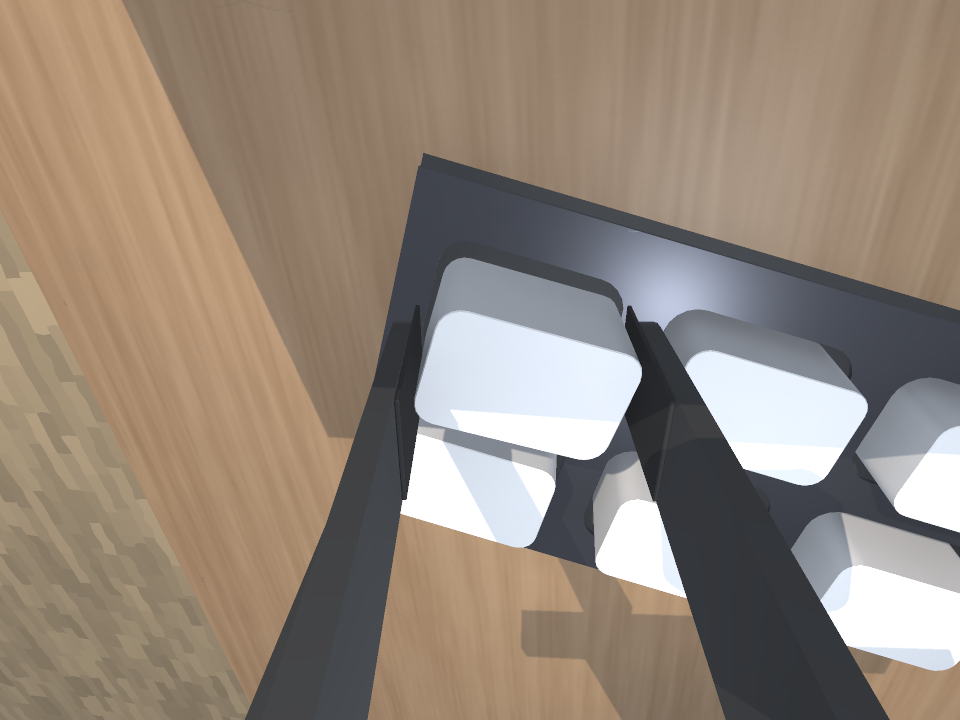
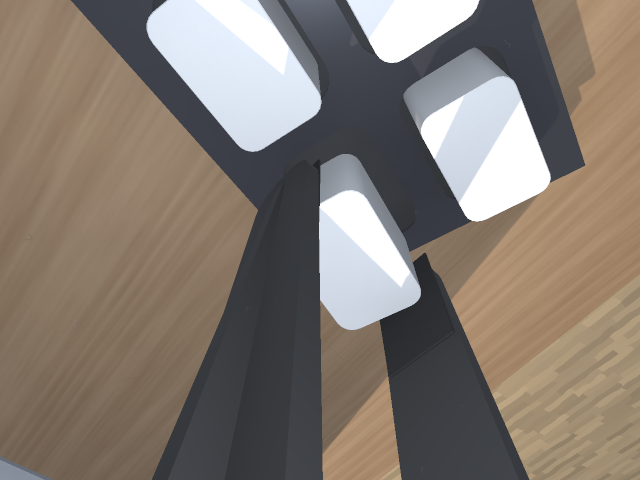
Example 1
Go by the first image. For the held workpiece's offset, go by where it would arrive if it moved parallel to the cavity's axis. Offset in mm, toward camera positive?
3 mm

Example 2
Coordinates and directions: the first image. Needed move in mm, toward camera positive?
-3 mm

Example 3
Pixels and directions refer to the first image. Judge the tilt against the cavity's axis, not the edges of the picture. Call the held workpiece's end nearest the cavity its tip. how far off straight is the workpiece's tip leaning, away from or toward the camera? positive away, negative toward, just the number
-3°

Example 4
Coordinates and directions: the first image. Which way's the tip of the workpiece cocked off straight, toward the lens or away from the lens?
Toward

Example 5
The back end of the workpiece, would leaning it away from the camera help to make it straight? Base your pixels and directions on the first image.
No

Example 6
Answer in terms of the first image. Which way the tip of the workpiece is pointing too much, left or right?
It points too much to the left.

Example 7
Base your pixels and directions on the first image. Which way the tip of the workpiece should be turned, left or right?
It should be turned to the right.

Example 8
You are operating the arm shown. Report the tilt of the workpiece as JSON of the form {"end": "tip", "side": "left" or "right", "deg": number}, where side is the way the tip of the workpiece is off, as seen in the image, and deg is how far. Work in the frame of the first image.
{"end": "tip", "side": "left", "deg": 7}

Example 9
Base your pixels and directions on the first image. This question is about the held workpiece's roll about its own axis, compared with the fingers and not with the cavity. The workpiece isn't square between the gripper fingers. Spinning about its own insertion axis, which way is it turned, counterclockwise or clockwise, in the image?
clockwise

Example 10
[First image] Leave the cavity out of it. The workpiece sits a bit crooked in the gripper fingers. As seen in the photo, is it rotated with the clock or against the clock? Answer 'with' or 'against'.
with

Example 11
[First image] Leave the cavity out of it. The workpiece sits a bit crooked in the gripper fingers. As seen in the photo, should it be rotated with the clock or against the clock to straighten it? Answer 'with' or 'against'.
against

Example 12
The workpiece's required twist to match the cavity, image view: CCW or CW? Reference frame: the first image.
CCW

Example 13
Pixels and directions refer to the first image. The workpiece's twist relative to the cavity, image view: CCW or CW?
CW

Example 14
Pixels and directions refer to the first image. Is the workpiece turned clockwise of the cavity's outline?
Yes.
